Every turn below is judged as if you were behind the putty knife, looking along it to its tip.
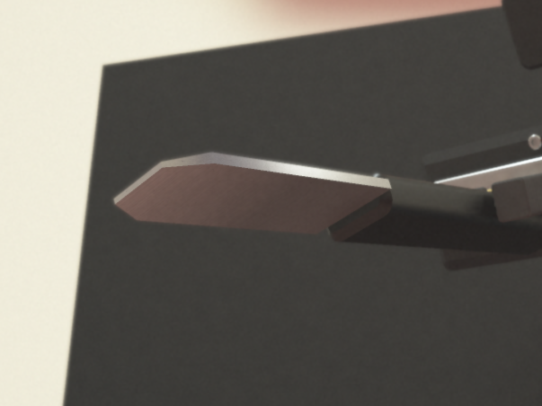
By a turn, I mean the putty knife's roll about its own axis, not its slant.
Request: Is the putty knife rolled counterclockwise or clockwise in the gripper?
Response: clockwise
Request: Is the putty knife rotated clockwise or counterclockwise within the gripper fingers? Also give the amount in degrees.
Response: clockwise, 16°
